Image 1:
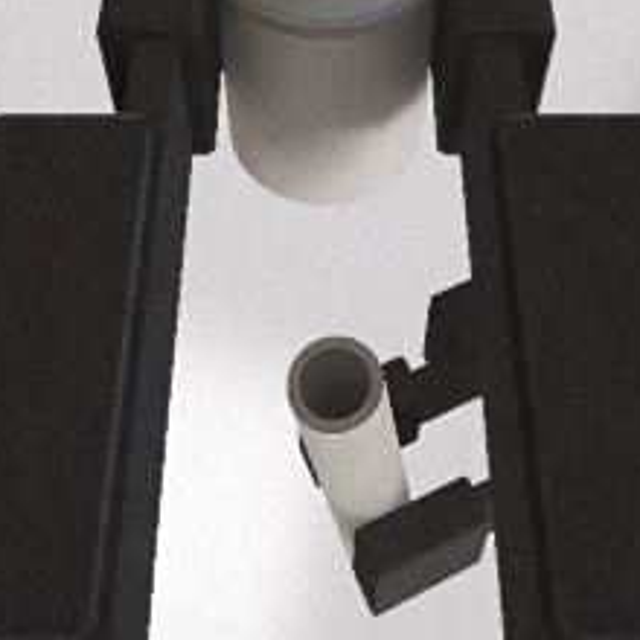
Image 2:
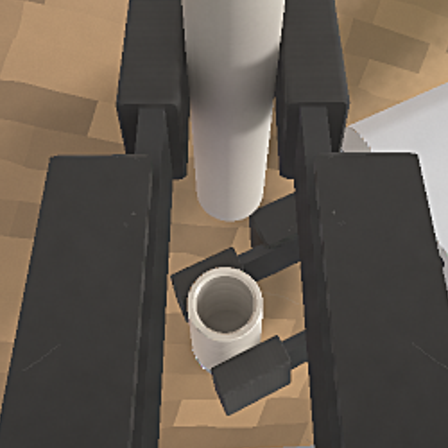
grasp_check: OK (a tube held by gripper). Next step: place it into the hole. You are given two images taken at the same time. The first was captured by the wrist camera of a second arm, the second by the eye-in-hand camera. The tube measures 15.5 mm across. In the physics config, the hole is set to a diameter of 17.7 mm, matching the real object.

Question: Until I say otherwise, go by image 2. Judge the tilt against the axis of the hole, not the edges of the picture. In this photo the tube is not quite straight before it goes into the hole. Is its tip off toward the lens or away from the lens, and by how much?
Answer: Away from the lens, 7°

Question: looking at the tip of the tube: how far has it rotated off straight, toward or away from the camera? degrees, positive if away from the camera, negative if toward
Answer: +7°

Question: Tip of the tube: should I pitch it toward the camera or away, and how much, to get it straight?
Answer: Toward, 7°

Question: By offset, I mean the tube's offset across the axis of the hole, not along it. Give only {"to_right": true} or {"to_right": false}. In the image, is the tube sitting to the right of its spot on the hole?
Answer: {"to_right": true}

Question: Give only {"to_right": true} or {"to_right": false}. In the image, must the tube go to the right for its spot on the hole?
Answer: {"to_right": false}
